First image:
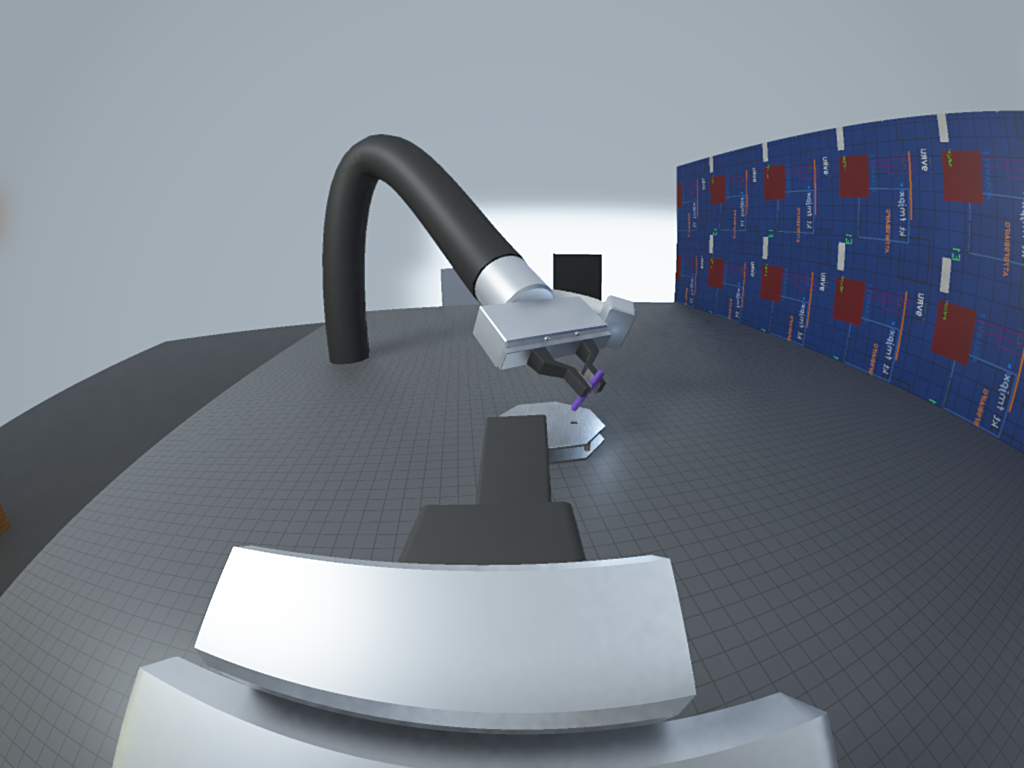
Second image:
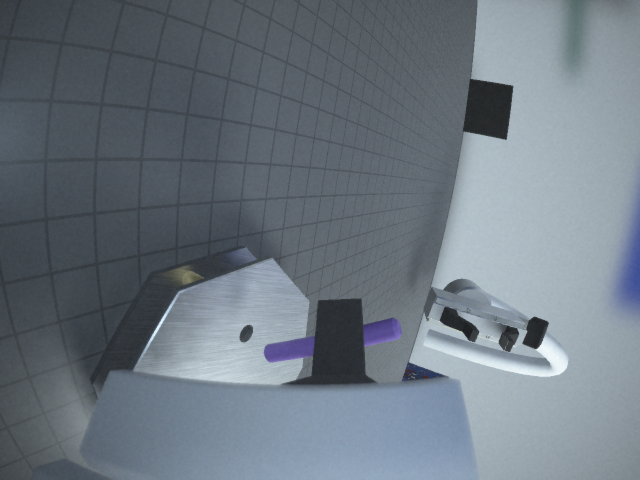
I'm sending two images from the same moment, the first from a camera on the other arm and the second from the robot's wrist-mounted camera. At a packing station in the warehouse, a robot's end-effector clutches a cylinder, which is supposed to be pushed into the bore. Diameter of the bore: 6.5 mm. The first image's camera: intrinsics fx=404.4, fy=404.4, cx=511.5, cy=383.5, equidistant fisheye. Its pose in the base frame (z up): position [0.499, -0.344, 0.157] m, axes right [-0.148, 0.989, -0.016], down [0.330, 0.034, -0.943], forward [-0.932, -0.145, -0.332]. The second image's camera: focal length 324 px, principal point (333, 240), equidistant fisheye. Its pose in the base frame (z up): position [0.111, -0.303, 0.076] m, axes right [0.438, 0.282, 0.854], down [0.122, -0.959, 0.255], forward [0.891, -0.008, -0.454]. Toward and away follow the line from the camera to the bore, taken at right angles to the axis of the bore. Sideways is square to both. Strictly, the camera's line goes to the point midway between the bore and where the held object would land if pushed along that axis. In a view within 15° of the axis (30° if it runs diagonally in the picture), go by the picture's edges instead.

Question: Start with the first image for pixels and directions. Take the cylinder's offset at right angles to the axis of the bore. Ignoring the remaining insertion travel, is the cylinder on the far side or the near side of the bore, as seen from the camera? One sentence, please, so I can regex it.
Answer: It is on the far side.
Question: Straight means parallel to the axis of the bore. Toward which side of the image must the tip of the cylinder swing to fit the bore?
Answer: Right
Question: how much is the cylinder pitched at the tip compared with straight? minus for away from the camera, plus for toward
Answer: -2°
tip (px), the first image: (572, 409)
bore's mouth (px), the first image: (574, 422)
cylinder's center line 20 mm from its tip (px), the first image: (586, 391)
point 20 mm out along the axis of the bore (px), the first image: (575, 400)
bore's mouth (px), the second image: (246, 333)
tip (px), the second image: (267, 353)
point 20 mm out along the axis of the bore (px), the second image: (295, 360)
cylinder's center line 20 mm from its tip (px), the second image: (325, 343)
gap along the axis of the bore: 11.1 mm
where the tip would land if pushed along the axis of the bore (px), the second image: (241, 338)
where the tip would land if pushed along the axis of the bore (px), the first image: (572, 421)
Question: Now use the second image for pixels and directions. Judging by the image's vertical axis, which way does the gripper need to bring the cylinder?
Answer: Up
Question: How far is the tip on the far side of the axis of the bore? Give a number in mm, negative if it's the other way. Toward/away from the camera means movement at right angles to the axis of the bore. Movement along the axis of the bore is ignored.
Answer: -1.0
